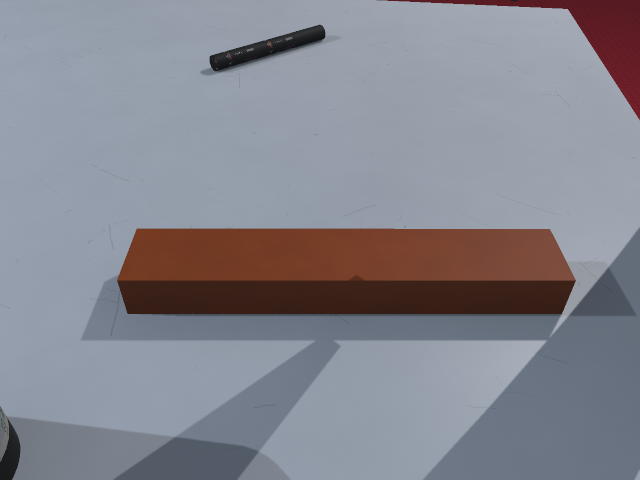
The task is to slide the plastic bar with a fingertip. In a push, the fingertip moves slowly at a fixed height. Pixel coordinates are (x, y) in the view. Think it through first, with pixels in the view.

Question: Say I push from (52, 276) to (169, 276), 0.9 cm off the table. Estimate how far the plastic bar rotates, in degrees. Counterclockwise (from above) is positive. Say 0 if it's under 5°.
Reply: Center of mass: (344, 270)
Looking along the push, its line passes 0.1 cm right of the center of mass.
That leaves almost no lever to turn it.
Answer: 0
